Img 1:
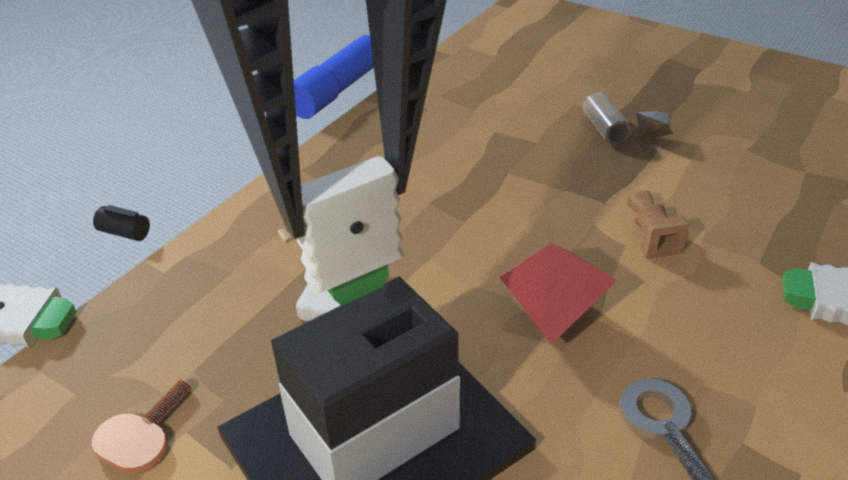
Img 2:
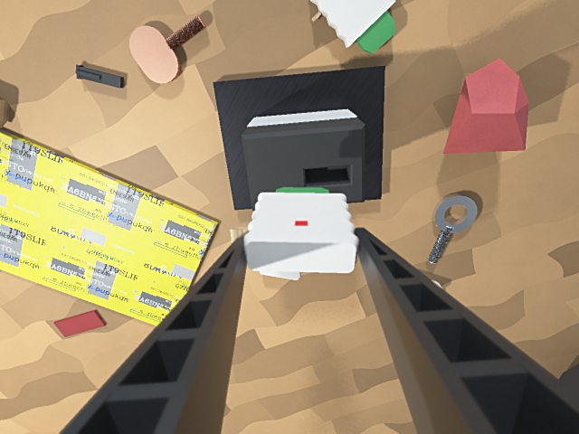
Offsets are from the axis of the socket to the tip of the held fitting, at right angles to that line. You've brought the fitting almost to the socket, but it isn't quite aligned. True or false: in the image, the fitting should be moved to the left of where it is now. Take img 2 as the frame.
False
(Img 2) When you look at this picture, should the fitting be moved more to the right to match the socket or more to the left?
right
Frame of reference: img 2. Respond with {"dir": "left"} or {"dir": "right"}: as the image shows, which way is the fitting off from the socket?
{"dir": "left"}
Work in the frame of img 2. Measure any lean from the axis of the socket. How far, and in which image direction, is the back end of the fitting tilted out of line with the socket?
2.0° to the left
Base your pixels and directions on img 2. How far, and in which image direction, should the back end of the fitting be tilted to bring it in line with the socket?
2.0° to the right
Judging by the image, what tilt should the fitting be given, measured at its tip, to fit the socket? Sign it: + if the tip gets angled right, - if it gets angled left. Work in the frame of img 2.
-2.0°
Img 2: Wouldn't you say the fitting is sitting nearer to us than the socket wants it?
Yes
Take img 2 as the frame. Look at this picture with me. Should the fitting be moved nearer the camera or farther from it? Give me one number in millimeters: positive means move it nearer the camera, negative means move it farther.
-3 mm
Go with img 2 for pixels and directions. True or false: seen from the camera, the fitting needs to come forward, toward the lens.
False
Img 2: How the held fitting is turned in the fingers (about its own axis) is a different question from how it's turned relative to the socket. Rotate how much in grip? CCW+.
+4.9°
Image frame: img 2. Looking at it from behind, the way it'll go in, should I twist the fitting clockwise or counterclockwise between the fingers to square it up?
counterclockwise
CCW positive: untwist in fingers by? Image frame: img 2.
+4.9°
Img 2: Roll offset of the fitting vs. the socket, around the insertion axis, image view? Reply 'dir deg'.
cw 4.9
